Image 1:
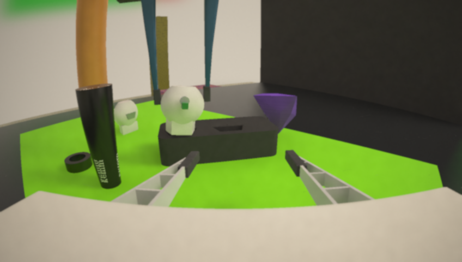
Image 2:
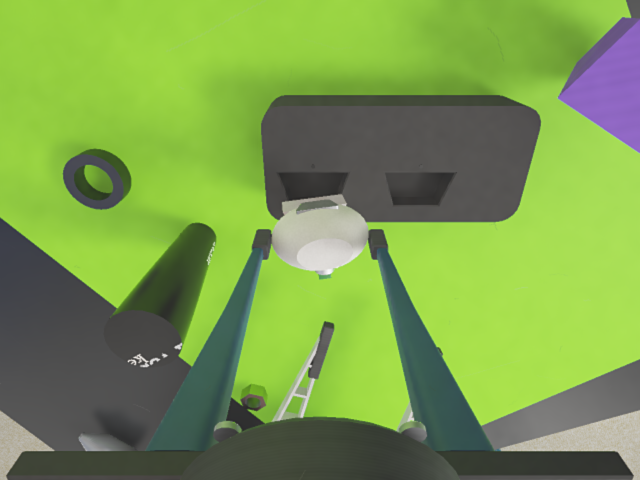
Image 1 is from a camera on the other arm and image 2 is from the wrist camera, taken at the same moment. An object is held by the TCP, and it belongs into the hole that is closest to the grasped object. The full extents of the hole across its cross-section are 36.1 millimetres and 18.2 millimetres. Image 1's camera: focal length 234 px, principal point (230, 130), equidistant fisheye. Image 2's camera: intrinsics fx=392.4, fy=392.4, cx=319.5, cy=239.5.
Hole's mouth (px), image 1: (180, 131)
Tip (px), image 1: (180, 133)
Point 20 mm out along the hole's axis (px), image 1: (179, 114)
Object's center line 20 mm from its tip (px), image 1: (181, 114)
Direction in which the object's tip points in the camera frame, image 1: [-0.10, 0.96, 0.25]
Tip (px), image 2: (313, 210)
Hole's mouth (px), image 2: (313, 189)
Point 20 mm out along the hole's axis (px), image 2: (312, 205)
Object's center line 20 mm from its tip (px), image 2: (317, 226)
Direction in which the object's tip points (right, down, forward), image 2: [-0.12, -0.44, 0.89]
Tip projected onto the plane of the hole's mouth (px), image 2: (313, 208)
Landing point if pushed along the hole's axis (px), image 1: (181, 135)
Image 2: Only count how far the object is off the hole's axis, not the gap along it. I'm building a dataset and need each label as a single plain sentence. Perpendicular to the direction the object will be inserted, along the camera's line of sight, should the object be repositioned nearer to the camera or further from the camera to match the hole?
It should be repositioned nearer to the camera.
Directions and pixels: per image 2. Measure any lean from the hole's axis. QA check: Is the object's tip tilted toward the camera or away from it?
The tip is tilted 3.1° away from the camera.
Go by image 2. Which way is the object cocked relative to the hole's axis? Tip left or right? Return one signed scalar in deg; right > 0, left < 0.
-6.6
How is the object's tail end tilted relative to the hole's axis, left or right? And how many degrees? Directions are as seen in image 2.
6.6° right
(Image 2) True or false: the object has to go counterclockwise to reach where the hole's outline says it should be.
False.
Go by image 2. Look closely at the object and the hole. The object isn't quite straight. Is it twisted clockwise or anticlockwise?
anticlockwise
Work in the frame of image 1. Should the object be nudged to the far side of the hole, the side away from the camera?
Yes
